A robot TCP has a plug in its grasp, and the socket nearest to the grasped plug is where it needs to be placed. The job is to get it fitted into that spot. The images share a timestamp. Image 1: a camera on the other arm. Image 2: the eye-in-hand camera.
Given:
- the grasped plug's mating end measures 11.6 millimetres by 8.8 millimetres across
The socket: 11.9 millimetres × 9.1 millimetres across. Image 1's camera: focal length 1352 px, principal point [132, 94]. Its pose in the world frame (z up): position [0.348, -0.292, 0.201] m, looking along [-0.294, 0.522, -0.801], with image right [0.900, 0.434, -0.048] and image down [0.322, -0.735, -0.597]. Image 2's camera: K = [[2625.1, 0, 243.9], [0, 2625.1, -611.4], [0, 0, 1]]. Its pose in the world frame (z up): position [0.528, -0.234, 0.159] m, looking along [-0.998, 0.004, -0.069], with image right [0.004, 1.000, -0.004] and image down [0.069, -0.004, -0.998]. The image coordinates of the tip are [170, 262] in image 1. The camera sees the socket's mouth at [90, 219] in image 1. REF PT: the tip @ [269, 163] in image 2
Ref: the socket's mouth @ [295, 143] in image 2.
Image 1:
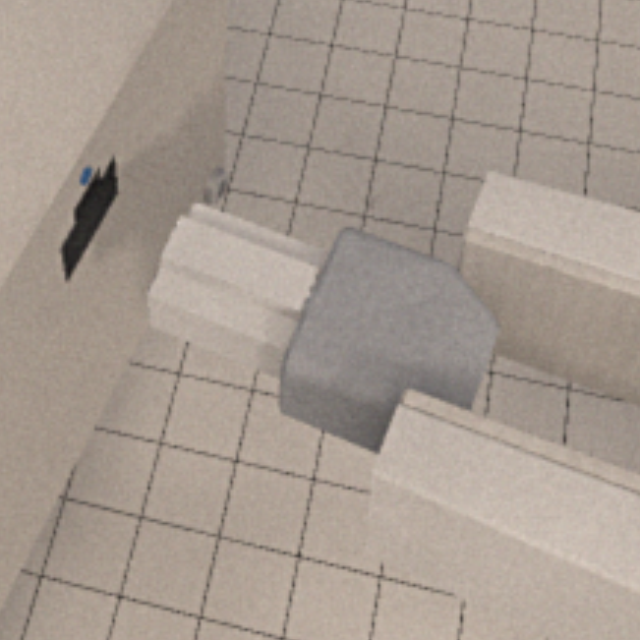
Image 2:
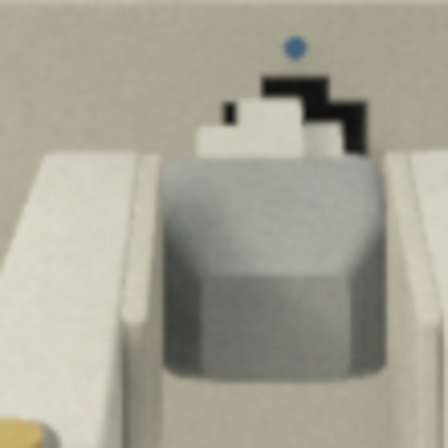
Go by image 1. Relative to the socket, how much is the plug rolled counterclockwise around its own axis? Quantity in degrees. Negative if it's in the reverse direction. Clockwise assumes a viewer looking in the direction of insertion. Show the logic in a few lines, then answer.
Across its tip, its midline runs from [146, 309] to [194, 218]
Matched to the socket, that would run from [146, 309] to [194, 218]
So it's rolled about 0°
Final answer: 0
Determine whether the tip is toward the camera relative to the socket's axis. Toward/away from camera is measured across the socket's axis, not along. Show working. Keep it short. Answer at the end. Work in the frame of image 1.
Image 1: tip at [170, 262], socket at [90, 219]
Image 2: tip at [269, 163], socket at [295, 143]
Let g be the gap along the axis, d the offset away from image 1's camera, and s the offset downward in image 1
s ≈ 1.2 mm
In image 1 it looks 9.2 mm out along the axis: 0.96 g + 0.29 d = 9.2
In image 2 it looks 1.5 mm out along the axis: 0.34 g + 0.86 d + 0.37 s = 1.5
Solving: g = 10.5 mm, d = -2.9 mm
Final answer: Yes
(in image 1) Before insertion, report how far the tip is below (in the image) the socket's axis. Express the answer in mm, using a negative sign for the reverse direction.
1.2
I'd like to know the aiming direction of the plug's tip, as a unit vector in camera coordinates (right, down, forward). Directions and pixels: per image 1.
[-0.90, -0.32, 0.30]
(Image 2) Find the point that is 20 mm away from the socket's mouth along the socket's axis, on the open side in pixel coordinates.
[301, 233]
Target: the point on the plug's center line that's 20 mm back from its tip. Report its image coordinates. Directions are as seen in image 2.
[272, 260]
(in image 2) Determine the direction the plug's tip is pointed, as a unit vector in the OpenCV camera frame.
[0.00, -0.07, 1.00]
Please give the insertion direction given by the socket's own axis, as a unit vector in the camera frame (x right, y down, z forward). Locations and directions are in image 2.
[0.00, -0.07, 1.00]
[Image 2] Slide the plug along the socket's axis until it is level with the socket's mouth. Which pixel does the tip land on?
[267, 119]
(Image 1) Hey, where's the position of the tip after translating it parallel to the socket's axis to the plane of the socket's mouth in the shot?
[78, 226]
